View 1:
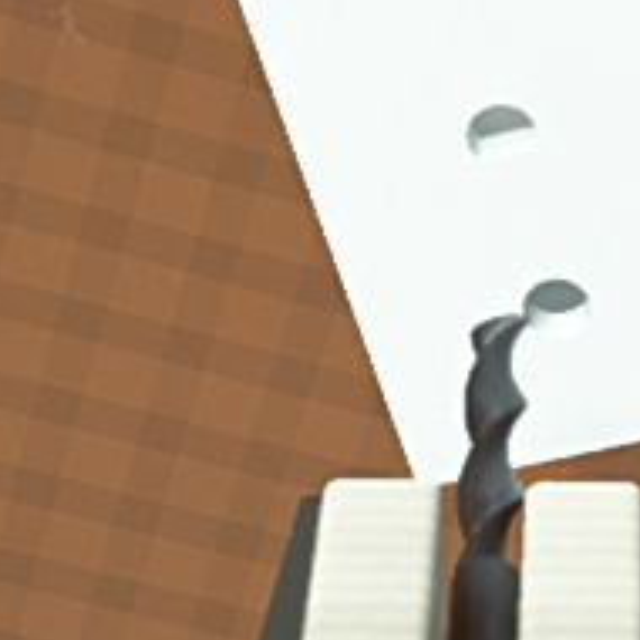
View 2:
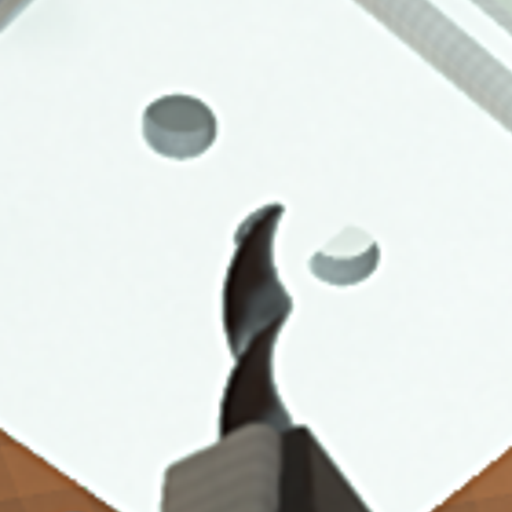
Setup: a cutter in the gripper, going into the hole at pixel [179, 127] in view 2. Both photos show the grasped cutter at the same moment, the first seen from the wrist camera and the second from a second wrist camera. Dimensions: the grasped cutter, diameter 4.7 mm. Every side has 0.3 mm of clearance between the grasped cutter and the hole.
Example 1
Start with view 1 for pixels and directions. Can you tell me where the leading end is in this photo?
(499, 328)
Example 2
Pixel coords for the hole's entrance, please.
(556, 308)
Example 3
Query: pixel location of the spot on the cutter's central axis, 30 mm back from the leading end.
(488, 565)
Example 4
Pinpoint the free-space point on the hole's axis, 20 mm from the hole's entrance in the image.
(553, 459)
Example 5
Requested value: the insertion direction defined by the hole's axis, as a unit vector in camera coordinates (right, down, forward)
[-0.02, -0.55, 0.84]
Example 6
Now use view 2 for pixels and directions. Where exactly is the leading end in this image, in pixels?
(258, 225)
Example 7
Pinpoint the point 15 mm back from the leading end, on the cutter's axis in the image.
(257, 371)
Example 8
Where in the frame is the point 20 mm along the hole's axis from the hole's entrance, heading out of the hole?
(164, 299)
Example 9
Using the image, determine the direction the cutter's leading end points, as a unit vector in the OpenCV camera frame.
[-0.05, -0.63, 0.78]
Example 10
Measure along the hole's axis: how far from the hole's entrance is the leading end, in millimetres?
9.5 mm
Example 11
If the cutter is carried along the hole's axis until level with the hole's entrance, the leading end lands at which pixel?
(262, 146)
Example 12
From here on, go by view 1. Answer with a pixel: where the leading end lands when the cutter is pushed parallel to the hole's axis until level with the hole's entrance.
(503, 260)
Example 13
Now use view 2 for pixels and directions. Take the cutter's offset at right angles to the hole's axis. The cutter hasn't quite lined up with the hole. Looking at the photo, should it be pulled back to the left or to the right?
It should be pulled back to the left.
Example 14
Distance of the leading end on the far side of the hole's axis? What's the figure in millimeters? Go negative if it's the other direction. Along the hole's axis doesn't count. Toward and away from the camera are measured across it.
+1.1
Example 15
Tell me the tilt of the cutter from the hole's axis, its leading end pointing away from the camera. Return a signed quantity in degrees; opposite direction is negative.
-2.5
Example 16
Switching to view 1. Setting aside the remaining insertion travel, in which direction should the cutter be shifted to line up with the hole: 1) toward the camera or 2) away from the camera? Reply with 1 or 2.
2
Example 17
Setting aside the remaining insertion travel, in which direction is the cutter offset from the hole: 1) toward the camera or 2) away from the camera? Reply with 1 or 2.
1
